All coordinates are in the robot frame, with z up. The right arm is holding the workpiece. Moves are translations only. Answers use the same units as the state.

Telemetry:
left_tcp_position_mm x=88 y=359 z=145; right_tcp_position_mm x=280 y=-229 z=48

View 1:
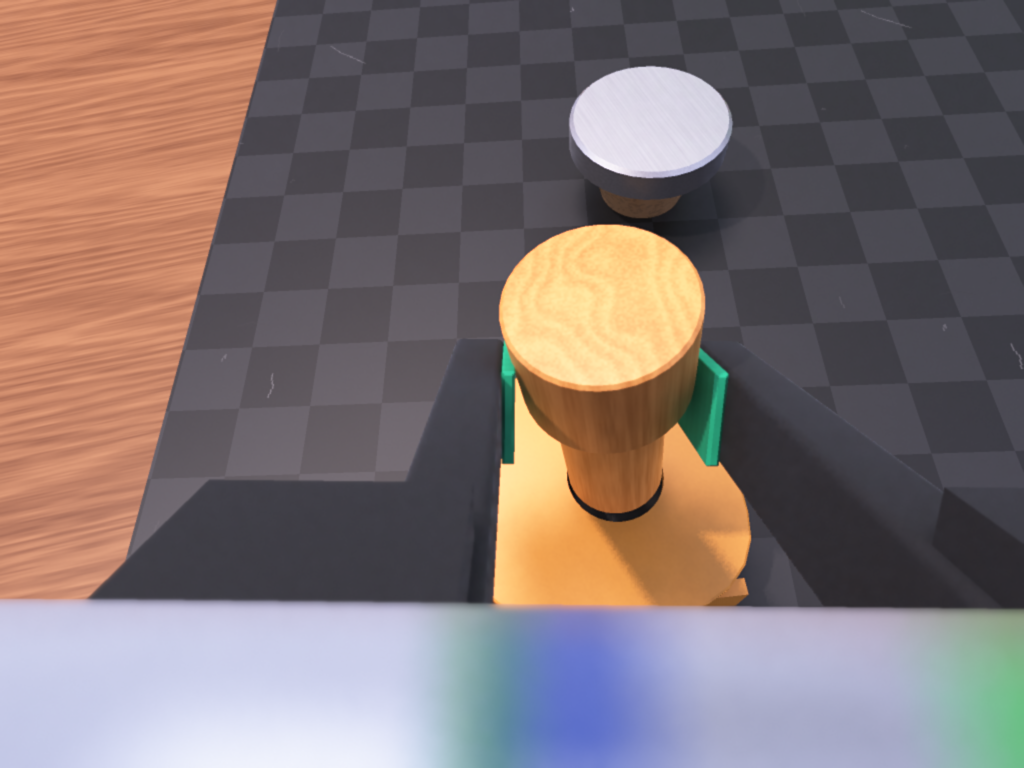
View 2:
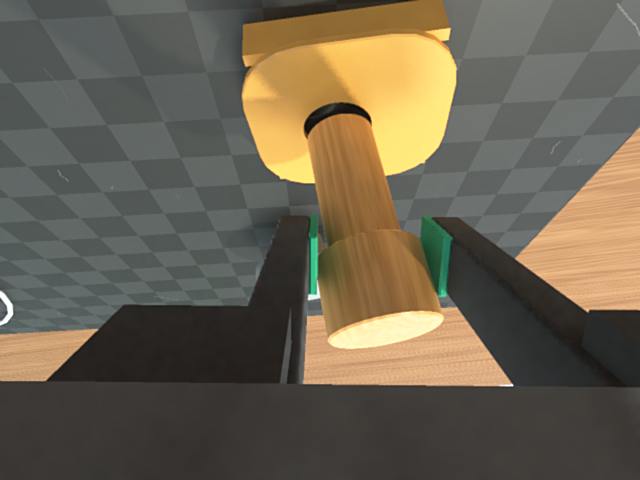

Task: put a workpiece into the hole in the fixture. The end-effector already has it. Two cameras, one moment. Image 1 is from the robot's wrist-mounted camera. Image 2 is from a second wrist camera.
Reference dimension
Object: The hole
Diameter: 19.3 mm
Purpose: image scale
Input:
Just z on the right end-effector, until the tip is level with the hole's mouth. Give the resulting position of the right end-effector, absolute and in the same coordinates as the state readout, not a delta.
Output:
x=280 y=-229 z=45

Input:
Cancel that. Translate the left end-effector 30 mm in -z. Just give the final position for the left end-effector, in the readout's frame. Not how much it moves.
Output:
x=88 y=359 z=115
